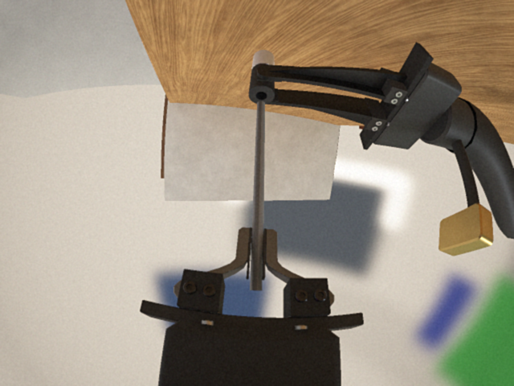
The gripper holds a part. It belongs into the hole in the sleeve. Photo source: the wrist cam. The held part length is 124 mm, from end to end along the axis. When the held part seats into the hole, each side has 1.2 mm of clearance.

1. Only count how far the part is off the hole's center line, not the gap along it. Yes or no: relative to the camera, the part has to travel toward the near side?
Yes
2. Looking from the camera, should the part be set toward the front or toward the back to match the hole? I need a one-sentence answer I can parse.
It should be set toward the front.
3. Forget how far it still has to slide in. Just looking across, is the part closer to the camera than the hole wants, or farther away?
farther away
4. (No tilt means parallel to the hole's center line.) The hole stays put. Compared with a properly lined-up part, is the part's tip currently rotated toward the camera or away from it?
The tip is rotated 2° away from the camera.
